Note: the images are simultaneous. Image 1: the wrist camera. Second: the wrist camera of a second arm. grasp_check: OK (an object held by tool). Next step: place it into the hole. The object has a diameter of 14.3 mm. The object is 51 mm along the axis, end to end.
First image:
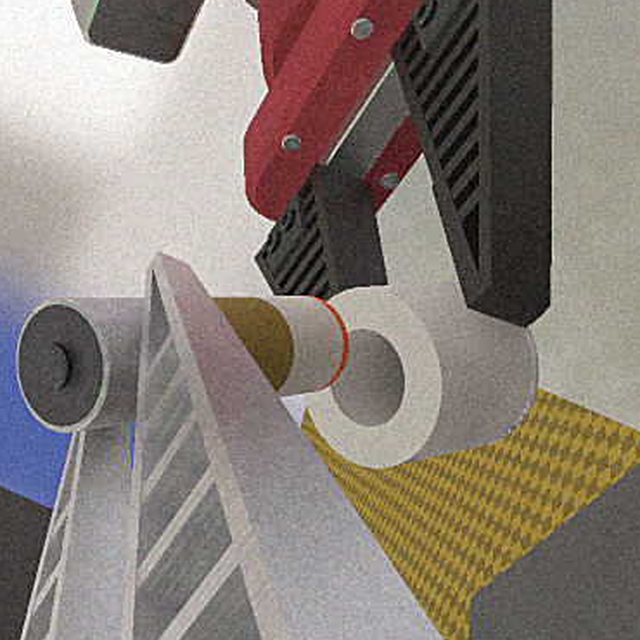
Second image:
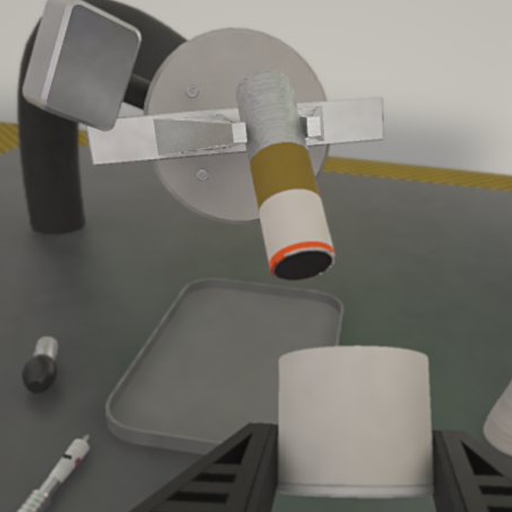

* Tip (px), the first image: (306, 344)
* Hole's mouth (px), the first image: (364, 377)
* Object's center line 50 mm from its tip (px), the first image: (57, 365)
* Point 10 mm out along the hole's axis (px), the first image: (322, 384)
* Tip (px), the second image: (303, 266)
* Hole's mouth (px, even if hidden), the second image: (352, 360)
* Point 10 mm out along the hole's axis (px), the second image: (352, 313)
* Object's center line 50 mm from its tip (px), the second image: (263, 91)
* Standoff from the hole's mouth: 20.4 mm
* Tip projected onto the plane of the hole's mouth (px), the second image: (302, 359)
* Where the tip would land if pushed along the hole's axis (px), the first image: (398, 334)
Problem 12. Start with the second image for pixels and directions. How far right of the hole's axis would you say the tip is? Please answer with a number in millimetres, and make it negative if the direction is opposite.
-10.4
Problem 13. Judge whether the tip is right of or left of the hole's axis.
Left
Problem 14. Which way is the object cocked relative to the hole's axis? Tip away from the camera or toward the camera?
Toward
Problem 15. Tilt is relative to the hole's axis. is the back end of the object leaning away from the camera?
yes
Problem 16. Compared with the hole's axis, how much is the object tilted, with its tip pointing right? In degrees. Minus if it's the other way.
+12
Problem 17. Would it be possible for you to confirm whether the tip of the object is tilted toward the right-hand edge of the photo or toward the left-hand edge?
It is tilted toward the right-hand edge.
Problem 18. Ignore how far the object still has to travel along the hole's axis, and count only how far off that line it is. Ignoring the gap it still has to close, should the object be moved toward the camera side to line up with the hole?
No
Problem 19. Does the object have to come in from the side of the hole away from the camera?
No
